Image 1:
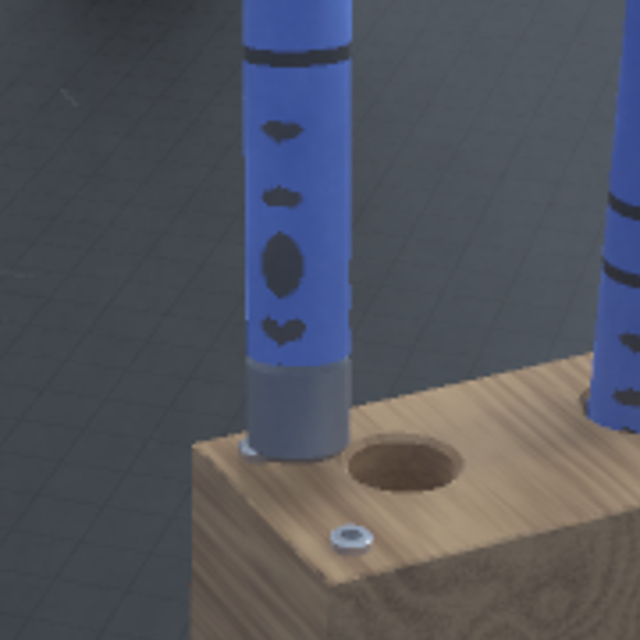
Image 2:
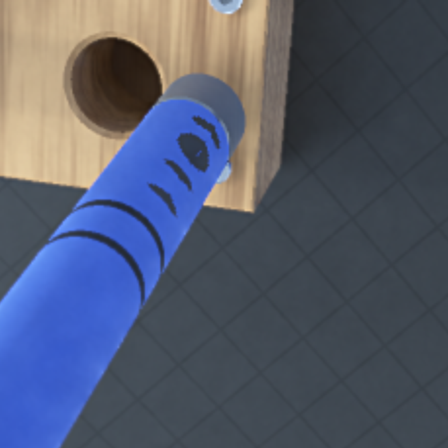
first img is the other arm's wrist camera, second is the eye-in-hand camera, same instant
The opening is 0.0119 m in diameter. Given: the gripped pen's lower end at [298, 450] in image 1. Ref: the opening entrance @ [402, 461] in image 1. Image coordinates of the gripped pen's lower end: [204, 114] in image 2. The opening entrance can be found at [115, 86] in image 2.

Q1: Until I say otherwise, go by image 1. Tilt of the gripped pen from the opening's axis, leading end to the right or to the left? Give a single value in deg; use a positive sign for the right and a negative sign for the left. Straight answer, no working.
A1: 2
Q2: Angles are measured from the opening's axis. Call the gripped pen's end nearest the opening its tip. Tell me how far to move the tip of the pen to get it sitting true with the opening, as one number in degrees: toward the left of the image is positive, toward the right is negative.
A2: 2°
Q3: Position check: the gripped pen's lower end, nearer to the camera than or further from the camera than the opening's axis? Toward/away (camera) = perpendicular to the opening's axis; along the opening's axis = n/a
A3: nearer
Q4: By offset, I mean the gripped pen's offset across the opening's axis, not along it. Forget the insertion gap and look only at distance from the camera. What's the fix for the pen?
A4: Move it away from the camera.
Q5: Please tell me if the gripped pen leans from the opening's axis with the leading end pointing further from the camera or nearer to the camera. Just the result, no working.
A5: nearer
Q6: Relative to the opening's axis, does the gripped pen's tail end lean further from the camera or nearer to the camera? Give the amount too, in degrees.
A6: 10° further
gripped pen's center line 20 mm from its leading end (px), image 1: [297, 271]
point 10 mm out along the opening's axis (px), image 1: [406, 381]
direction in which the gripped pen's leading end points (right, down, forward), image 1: [0.05, 0.94, 0.33]
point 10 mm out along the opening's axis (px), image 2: [97, 98]
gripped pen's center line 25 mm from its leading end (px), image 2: [155, 186]
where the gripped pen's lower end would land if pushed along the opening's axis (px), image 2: [209, 109]
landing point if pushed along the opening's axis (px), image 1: [297, 480]
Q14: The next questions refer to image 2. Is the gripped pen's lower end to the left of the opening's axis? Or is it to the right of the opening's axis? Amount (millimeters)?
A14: 12.0 mm right
